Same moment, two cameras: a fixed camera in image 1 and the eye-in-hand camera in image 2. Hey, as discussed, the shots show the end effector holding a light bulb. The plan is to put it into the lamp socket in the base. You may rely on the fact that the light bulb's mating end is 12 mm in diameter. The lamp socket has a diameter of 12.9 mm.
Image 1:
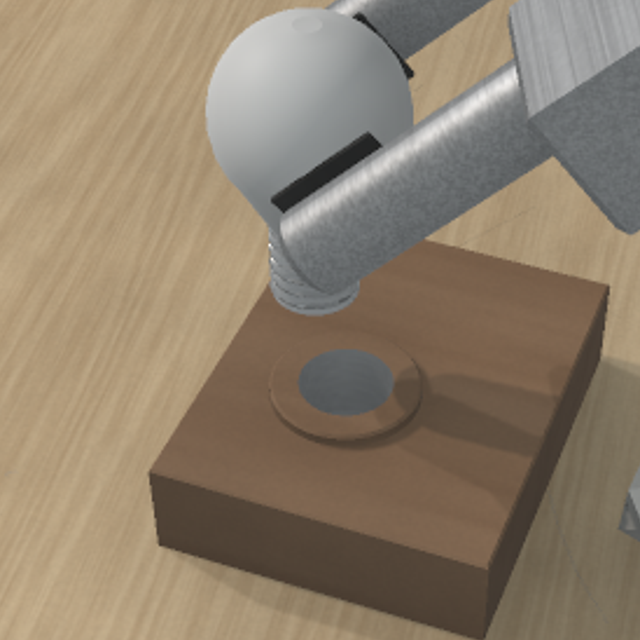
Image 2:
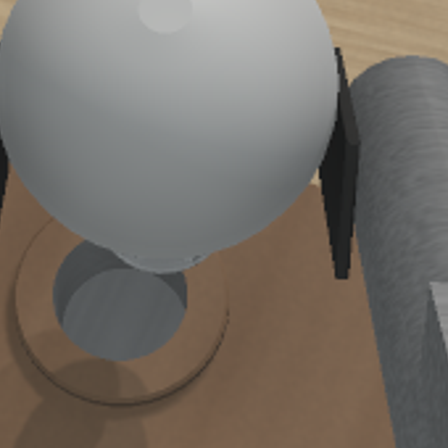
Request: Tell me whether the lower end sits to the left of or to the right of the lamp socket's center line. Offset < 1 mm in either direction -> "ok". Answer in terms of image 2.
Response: Right
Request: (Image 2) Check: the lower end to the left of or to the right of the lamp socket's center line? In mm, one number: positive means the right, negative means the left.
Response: 4.6
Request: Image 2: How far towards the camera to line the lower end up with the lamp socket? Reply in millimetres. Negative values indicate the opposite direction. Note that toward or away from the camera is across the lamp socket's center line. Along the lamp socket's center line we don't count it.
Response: 3.2
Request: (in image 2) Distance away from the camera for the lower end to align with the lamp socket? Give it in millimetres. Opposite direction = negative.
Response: -3.2
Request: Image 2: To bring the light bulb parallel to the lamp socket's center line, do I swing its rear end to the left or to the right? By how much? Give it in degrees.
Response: Left, 1°
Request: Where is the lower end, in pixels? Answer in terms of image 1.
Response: (315, 288)
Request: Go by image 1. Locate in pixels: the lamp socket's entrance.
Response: (345, 381)
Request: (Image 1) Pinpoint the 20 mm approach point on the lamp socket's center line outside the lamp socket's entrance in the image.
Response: (344, 268)
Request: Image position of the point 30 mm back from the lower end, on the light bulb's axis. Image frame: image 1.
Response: (309, 92)
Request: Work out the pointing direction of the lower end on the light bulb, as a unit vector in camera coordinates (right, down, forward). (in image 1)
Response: [-0.03, 0.69, 0.72]
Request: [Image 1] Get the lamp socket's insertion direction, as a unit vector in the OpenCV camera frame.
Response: [-0.03, 0.68, 0.74]
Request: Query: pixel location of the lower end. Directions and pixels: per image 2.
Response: (161, 212)
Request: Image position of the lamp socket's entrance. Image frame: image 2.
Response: (119, 294)
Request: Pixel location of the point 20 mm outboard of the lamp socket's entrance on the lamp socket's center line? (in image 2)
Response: (109, 225)
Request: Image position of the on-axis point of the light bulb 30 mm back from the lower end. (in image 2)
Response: (164, 68)
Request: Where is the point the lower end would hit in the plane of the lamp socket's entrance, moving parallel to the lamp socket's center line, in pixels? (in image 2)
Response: (164, 258)
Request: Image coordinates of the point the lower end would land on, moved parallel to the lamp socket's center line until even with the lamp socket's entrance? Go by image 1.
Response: (317, 360)
